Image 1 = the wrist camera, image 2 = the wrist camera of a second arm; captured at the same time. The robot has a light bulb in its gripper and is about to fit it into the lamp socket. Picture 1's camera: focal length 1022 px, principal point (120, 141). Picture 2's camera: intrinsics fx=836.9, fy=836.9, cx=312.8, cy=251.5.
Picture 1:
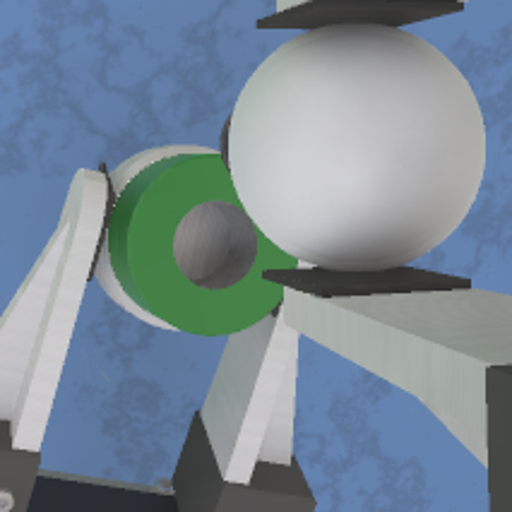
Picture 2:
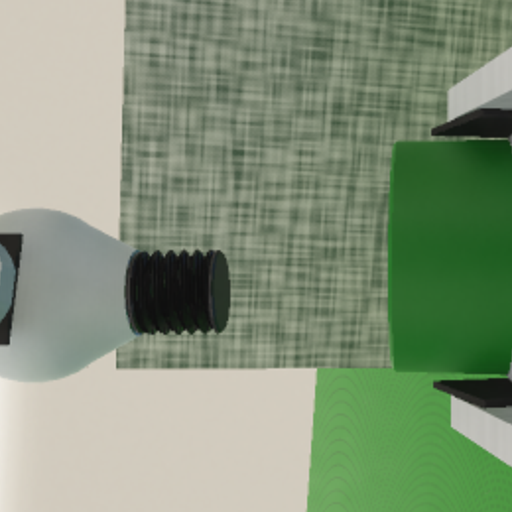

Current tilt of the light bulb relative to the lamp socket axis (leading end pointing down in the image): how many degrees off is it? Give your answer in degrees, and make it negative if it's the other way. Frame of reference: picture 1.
-2

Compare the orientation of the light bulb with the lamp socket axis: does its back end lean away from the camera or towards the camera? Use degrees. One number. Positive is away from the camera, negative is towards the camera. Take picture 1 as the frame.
-2

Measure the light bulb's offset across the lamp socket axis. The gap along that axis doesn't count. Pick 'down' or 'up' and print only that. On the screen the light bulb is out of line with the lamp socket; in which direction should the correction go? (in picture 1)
down

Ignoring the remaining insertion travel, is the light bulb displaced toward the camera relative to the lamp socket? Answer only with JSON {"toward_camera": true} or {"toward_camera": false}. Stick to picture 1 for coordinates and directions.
{"toward_camera": true}

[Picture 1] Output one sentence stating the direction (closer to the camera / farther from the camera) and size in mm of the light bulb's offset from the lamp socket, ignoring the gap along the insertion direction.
The light bulb is 3.6 mm closer to the camera.
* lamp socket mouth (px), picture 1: (216, 245)
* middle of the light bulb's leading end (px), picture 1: (263, 142)
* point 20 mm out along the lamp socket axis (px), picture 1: (266, 257)
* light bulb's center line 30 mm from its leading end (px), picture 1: (367, 147)
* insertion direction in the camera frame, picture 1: [-0.23, 0.02, 0.97]
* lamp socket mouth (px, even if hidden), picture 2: (393, 256)
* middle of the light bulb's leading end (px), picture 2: (222, 291)
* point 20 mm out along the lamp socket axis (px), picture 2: (228, 254)
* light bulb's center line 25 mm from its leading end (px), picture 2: (49, 294)
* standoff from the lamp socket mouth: 24.2 mm
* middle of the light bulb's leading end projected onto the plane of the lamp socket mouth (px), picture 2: (397, 293)
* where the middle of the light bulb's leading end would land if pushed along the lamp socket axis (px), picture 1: (203, 145)
